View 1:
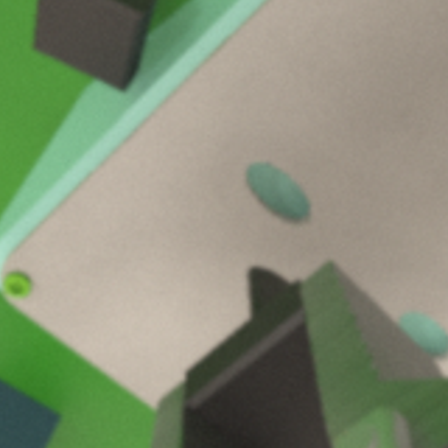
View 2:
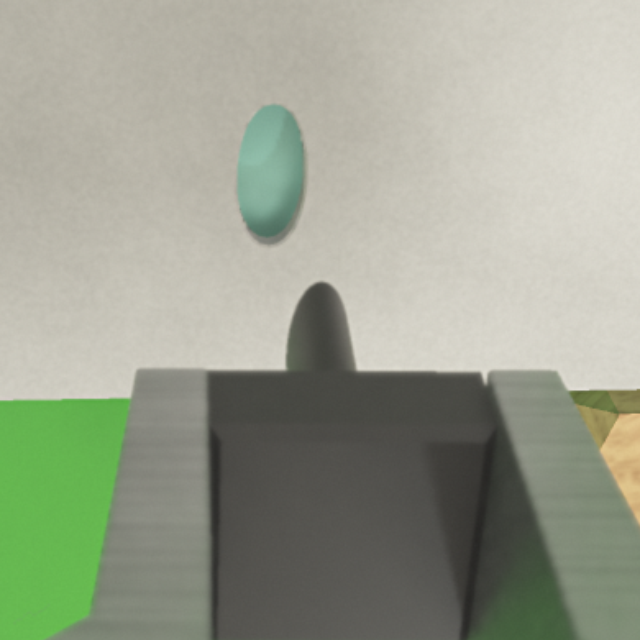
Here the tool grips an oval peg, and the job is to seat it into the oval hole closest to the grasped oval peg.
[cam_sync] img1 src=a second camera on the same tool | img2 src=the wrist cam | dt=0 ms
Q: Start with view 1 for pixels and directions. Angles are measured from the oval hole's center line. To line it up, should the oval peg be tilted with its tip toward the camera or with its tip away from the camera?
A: Tilt it 4° with its tip toward the camera.
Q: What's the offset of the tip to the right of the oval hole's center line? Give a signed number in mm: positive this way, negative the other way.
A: -2.1
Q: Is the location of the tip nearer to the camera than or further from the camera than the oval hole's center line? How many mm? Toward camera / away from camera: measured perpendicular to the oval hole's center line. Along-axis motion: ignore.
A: nearer, 1.6 mm
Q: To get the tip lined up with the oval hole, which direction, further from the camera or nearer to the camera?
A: further
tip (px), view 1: x=281, y=297
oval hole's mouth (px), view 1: x=279, y=194
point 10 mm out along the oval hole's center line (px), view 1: x=282, y=217
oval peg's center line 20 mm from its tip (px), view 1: x=291, y=365
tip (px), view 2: x=317, y=353
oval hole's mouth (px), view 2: x=271, y=177
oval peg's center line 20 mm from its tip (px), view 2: x=334, y=471
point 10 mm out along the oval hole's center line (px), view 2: x=279, y=208
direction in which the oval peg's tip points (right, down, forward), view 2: [-0.01, -0.54, 0.84]
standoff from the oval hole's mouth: 41.0 mm
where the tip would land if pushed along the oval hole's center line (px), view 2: x=277, y=196
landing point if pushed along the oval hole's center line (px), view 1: x=268, y=189
